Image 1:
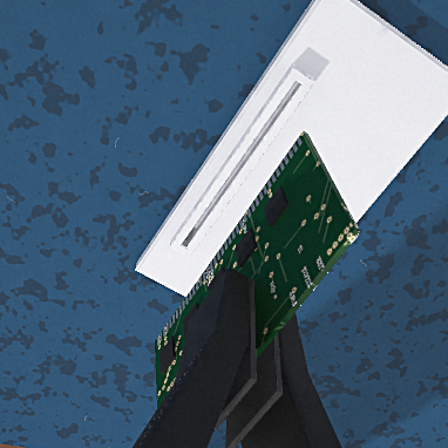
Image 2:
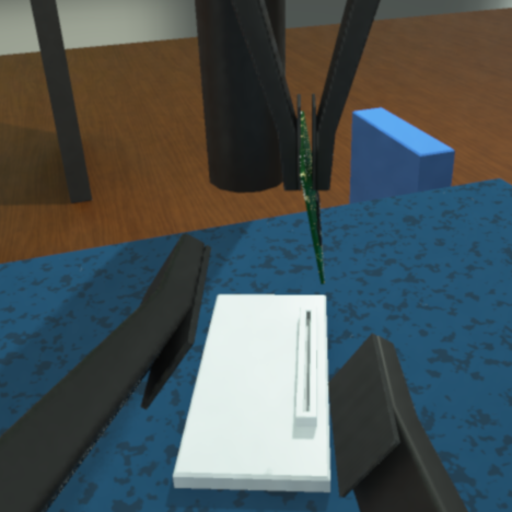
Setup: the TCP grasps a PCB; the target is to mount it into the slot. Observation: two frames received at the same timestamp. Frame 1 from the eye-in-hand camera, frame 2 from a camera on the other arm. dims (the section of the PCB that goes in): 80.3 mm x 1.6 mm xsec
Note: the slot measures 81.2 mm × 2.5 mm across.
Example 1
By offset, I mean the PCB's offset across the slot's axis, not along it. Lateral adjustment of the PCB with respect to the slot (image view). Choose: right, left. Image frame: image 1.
Right

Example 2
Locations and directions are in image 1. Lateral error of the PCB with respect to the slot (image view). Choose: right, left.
Left

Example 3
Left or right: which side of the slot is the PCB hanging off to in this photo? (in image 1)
left

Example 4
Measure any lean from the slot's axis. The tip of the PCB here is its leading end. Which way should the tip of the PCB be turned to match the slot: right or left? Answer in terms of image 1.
Right

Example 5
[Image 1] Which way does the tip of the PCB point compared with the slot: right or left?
Left

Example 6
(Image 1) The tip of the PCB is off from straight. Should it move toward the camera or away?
away

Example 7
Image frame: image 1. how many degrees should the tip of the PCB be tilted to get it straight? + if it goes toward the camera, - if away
-4.6°

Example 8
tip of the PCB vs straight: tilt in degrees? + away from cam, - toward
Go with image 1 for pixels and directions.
-4.6°

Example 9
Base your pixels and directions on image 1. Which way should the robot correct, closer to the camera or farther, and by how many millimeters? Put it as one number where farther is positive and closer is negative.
+6 mm

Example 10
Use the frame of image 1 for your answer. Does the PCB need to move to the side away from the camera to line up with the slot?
Yes
